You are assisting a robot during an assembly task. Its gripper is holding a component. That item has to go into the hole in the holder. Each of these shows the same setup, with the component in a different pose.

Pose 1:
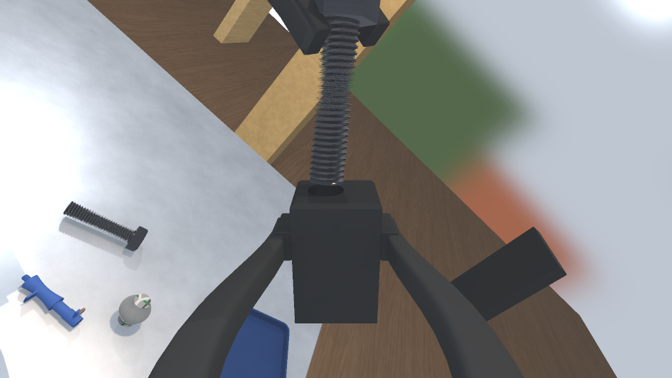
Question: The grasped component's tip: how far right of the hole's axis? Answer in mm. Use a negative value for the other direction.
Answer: +0.1
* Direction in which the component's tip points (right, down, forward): [-0.10, 0.96, 0.26]

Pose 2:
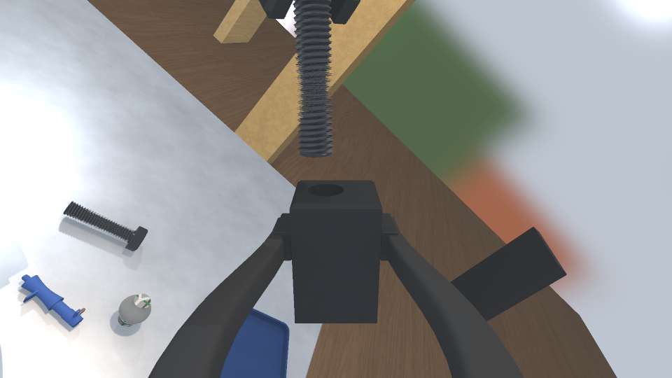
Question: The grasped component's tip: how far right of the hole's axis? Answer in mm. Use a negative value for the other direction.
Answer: -4.3
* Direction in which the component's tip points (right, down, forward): [0.01, 0.97, 0.26]
